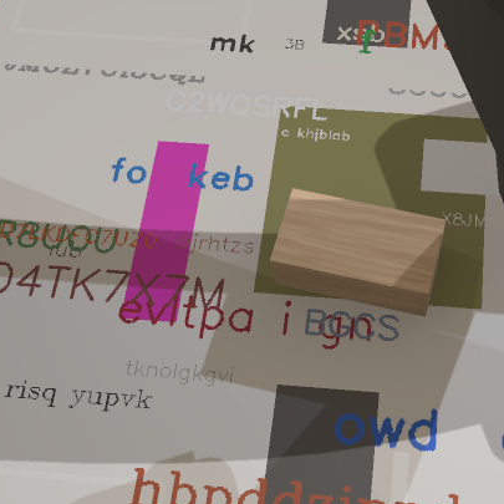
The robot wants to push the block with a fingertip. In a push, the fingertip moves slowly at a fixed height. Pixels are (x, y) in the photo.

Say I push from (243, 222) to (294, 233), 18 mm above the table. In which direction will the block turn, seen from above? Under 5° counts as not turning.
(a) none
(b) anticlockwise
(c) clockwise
a
